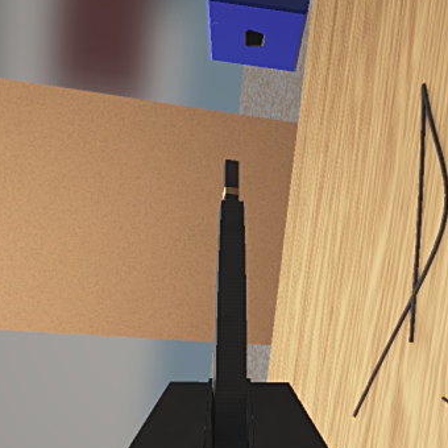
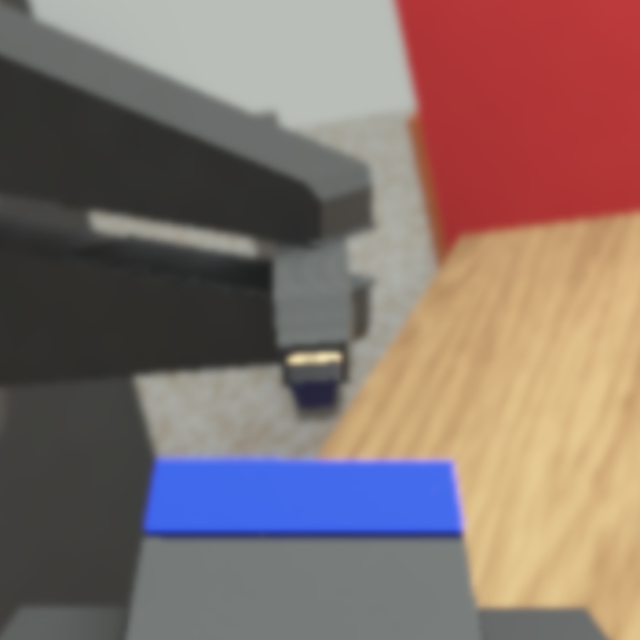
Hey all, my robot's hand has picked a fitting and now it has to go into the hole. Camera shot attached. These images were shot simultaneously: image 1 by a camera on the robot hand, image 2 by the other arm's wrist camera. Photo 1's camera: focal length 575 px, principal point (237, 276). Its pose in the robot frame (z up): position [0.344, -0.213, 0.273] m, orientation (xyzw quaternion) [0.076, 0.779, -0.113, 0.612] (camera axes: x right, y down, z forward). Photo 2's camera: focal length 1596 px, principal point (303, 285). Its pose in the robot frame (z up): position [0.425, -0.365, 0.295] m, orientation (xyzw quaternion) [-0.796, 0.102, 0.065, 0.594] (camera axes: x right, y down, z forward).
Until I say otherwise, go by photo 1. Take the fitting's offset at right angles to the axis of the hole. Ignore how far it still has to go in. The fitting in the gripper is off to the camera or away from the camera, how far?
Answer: Away from the camera, 0.7 mm.
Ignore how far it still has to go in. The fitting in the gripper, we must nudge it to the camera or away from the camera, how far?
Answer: To the camera, 0.7 mm.
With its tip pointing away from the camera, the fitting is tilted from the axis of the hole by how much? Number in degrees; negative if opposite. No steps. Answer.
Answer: +1
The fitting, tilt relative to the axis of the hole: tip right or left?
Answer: left
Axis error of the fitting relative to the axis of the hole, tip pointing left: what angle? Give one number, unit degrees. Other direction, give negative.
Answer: +8
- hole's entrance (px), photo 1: (254, 39)
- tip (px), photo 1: (231, 163)
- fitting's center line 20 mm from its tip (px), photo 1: (230, 285)
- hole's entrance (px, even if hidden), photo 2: (305, 569)
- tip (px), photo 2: (315, 394)
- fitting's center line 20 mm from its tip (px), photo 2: (314, 318)
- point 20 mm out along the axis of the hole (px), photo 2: (306, 414)
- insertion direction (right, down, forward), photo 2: [-0.01, 0.40, -0.92]
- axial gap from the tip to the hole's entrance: 22.1 mm
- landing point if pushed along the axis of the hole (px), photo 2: (315, 562)
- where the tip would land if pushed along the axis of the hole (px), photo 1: (251, 40)
